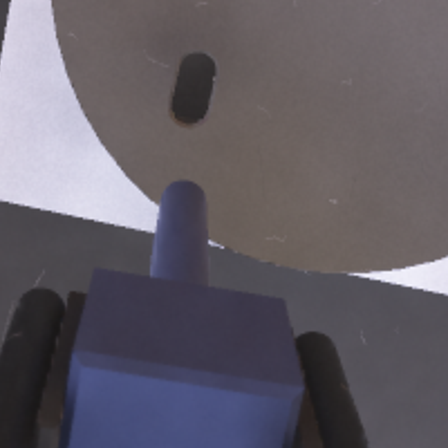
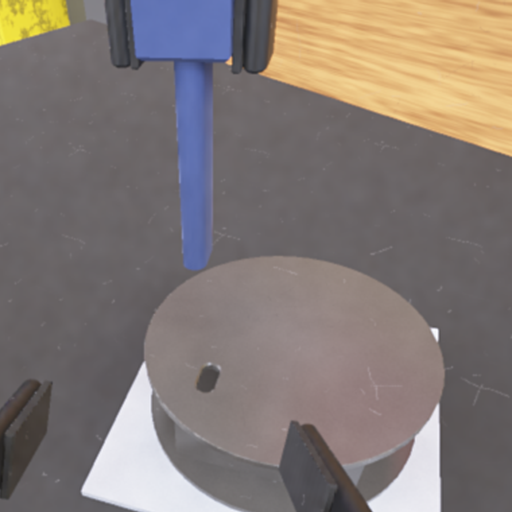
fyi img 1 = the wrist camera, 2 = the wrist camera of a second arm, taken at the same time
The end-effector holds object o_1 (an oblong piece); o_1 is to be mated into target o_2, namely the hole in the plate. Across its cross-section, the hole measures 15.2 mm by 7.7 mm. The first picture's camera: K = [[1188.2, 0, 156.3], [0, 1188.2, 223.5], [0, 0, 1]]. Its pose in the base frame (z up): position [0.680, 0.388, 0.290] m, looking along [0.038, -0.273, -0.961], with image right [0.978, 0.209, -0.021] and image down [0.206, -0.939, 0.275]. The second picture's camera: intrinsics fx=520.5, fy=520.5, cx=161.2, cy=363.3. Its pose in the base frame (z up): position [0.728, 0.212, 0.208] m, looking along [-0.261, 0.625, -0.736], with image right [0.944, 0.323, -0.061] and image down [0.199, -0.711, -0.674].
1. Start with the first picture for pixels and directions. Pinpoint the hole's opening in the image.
(193, 89)
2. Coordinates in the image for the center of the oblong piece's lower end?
(179, 225)
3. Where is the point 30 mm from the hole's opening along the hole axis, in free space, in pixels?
(195, 116)
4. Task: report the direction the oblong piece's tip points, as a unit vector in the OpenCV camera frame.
[0.03, -0.27, 0.96]
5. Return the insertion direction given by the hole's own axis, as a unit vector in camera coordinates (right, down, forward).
[0.02, -0.28, 0.96]
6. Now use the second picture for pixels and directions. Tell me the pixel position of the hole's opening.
(208, 377)
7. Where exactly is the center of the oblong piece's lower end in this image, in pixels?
(198, 255)
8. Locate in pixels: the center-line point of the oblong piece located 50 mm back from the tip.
(194, 78)
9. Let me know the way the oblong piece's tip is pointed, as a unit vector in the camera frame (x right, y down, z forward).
[0.07, 0.68, 0.73]
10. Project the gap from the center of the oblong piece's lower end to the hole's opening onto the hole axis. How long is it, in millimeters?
67.9 mm
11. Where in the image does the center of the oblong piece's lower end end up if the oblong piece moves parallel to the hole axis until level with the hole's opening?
(199, 395)
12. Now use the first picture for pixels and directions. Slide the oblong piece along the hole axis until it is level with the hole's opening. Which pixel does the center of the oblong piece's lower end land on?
(180, 136)
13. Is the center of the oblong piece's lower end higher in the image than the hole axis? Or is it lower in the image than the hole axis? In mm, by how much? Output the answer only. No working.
lower, 9.9 mm
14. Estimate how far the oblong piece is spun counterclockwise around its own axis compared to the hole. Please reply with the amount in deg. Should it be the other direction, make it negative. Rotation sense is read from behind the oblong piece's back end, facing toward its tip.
3
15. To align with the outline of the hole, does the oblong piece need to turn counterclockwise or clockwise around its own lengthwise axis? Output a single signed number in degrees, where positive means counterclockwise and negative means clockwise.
-3
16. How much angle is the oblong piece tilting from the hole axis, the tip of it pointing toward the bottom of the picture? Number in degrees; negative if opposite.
0
